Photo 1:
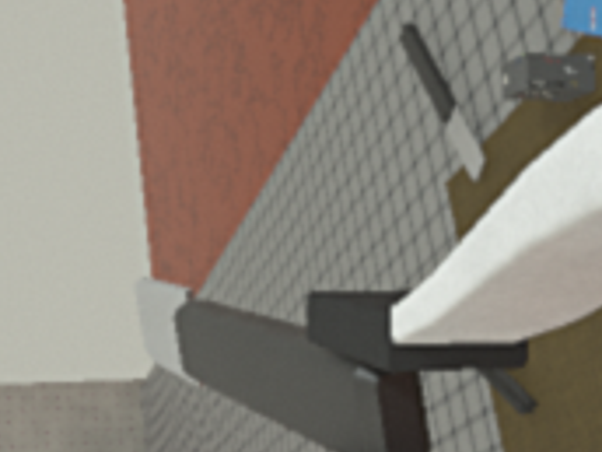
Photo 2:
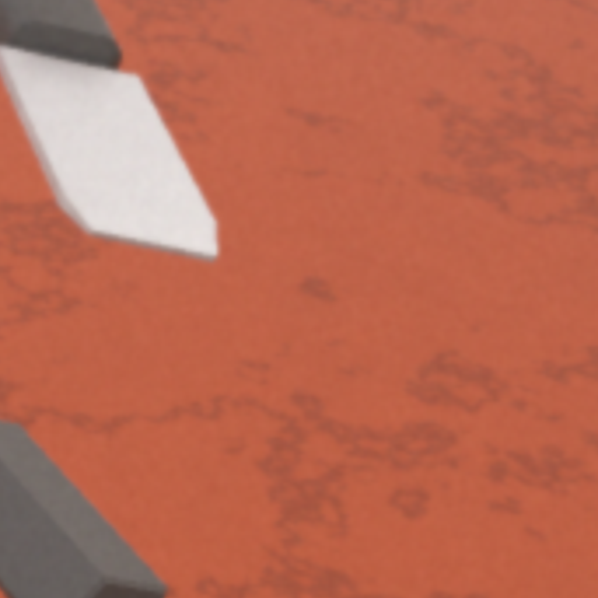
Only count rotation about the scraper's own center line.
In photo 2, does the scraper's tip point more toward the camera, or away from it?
Toward

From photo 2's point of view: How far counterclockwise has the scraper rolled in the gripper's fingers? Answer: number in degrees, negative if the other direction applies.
-10

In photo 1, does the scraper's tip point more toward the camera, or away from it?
Away

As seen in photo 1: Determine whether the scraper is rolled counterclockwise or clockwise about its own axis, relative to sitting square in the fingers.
Counterclockwise
